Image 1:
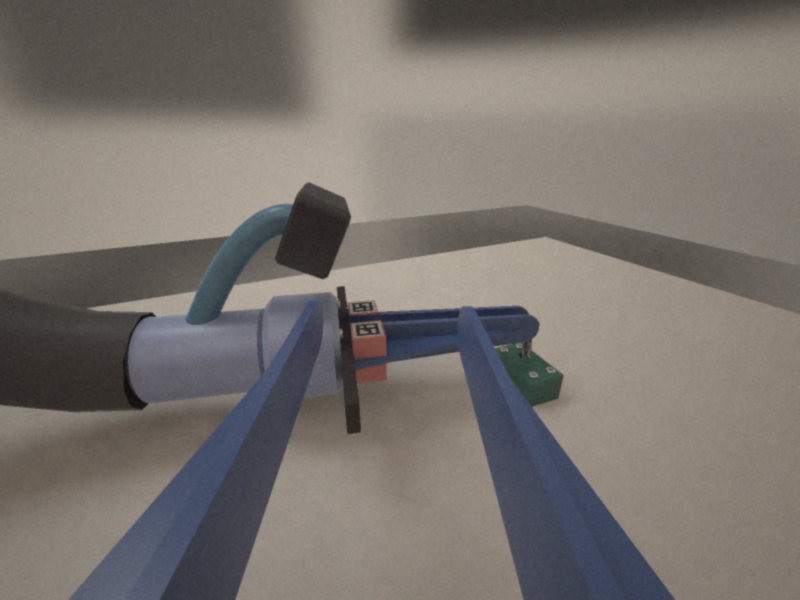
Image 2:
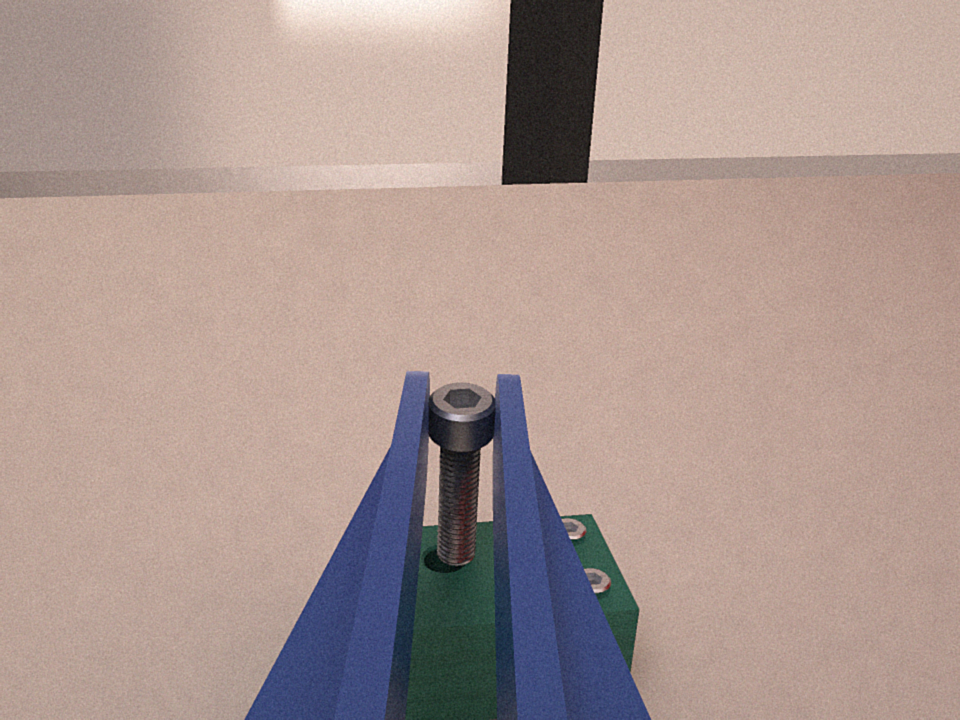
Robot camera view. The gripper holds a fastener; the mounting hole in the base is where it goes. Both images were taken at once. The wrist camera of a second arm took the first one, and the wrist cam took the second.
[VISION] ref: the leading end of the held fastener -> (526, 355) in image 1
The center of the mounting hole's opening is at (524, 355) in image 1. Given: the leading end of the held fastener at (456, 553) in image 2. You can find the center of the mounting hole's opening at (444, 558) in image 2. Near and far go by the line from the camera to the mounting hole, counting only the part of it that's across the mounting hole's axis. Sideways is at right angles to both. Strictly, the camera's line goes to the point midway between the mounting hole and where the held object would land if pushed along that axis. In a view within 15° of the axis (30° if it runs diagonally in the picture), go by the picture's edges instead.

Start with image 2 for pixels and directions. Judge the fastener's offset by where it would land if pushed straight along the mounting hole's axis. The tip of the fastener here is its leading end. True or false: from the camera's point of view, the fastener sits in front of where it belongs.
False
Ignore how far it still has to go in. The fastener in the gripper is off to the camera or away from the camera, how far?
Away from the camera, 0.6 mm.
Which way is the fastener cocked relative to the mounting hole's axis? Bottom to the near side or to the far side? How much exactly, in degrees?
far side, 6 deg
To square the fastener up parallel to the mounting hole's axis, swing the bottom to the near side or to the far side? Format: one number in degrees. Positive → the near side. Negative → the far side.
6
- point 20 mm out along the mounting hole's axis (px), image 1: (528, 328)
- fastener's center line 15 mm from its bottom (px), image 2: (459, 476)
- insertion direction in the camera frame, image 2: [-0.04, 0.91, 0.42]
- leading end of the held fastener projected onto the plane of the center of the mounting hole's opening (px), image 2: (456, 555)
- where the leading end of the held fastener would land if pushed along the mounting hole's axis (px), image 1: (526, 356)
